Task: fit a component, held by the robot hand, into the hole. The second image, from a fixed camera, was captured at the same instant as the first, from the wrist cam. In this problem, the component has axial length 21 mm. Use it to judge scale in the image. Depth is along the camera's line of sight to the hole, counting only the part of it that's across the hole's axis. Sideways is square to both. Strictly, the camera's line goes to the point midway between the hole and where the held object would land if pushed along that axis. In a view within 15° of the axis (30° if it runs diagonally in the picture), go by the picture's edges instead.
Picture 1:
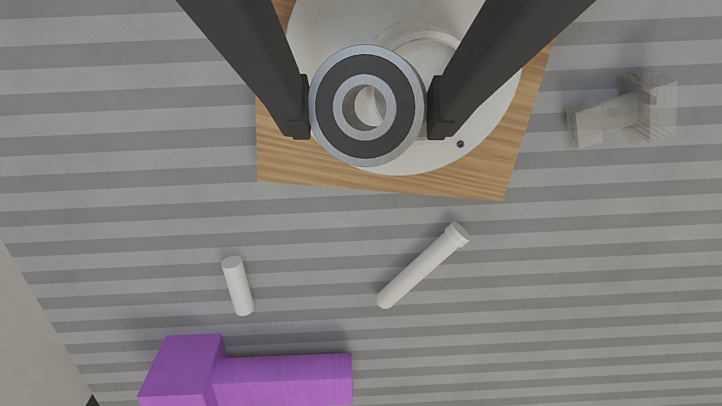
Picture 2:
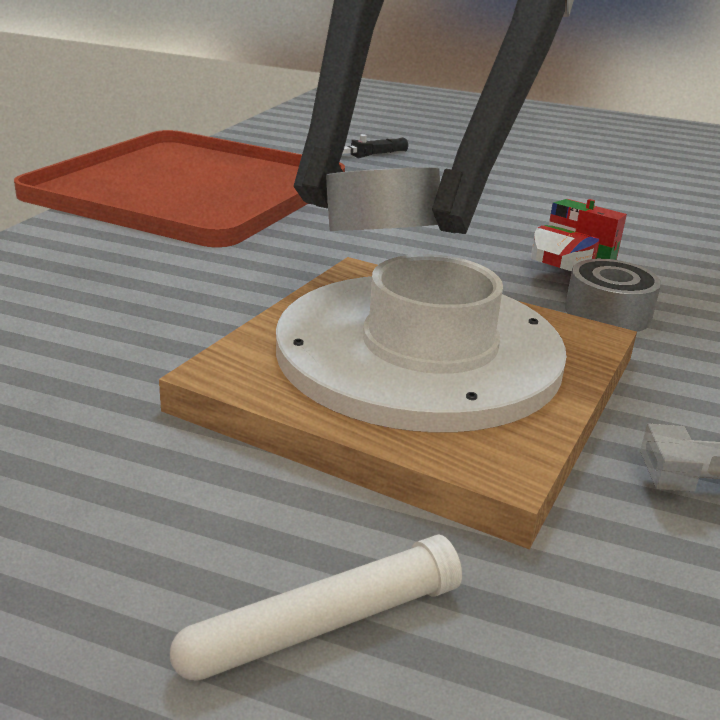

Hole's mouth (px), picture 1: (423,92)
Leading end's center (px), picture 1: (374,105)
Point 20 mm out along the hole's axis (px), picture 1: (430,106)
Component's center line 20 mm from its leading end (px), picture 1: (364,107)
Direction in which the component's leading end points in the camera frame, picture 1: [0.19, -0.26, 0.95]
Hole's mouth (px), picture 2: (437,279)
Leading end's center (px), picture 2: (385,227)
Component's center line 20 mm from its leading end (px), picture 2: (382,174)
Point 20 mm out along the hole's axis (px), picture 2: (442,230)
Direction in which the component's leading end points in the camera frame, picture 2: [0.06, 0.98, 0.17]
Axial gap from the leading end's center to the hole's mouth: 17.1 mm
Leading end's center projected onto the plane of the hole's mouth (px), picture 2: (382,268)
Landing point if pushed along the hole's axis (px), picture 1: (372,93)
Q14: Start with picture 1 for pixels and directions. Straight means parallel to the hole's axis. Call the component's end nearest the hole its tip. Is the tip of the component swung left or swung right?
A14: It's swung right.
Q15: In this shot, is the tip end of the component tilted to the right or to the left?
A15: It's tilted to the right.
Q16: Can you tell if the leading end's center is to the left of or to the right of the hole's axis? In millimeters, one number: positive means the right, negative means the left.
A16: -21.4
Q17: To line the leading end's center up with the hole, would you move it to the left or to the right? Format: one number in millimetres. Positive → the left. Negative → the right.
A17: -21.4
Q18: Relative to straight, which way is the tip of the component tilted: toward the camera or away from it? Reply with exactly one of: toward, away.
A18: away
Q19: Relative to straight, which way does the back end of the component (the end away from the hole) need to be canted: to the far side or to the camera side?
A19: Far side
